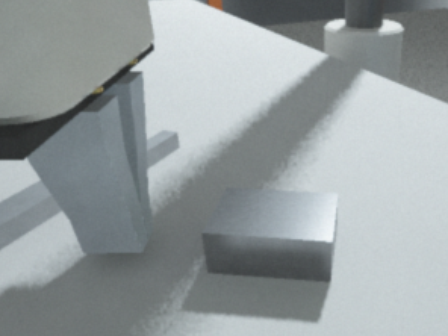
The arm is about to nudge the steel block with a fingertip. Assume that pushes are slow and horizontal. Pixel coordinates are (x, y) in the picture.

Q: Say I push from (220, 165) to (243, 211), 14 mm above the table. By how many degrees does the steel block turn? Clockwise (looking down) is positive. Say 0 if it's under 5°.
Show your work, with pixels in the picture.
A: In the picture, it goes mostly down.
The center of mass is at (275, 231). Projected to the push's height, it's at (275, 223).
The push's line passes left of the center of mass.
Pushing down, left of the center of mass, turns it counterclockwise.
Answer: -14
